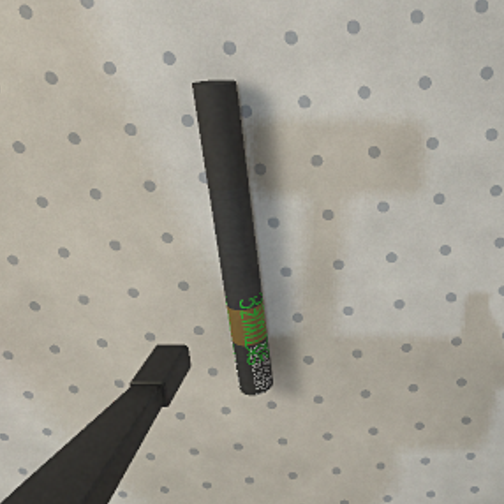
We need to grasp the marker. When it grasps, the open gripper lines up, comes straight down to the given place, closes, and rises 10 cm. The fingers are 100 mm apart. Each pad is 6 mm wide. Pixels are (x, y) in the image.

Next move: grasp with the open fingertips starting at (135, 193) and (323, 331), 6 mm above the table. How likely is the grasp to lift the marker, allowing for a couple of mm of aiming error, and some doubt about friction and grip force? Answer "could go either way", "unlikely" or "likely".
could go either way
